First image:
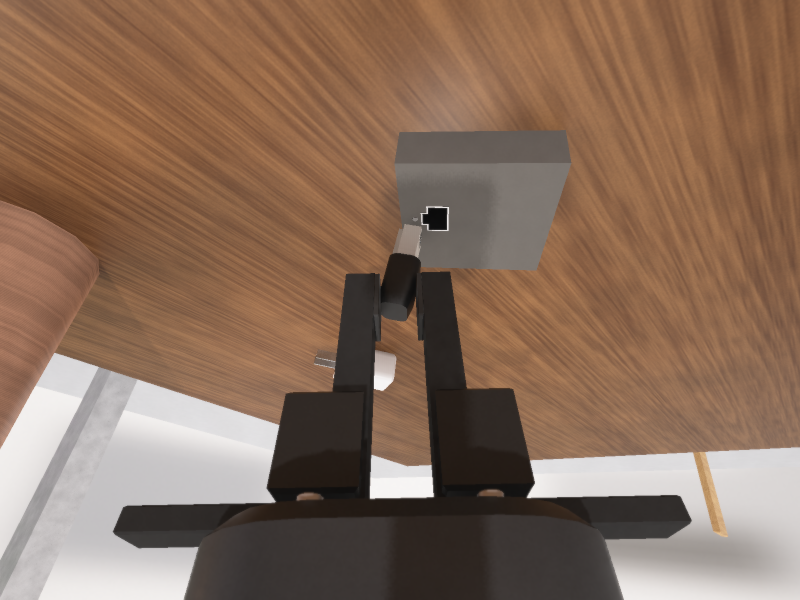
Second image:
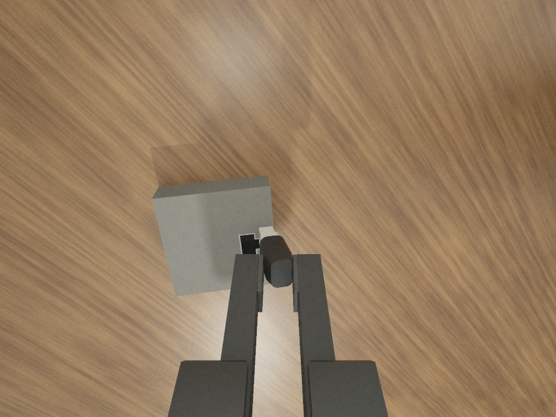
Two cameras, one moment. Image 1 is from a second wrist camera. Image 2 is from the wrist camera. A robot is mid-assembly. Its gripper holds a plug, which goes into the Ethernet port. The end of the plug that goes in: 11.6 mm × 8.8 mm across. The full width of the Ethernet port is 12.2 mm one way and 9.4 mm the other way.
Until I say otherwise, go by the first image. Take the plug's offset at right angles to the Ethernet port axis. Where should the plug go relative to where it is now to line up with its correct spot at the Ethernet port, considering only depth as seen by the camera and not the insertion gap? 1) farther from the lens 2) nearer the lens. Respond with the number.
2
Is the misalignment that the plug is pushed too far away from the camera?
Yes
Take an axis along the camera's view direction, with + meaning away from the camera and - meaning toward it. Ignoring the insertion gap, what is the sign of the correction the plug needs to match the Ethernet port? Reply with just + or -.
-
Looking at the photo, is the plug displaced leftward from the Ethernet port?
Yes
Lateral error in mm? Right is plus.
-9 mm
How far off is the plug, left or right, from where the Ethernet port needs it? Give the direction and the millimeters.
9 mm left
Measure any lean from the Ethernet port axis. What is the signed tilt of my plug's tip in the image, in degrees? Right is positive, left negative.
6°
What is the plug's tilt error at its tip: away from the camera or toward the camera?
The tip is off by 3° toward the camera.
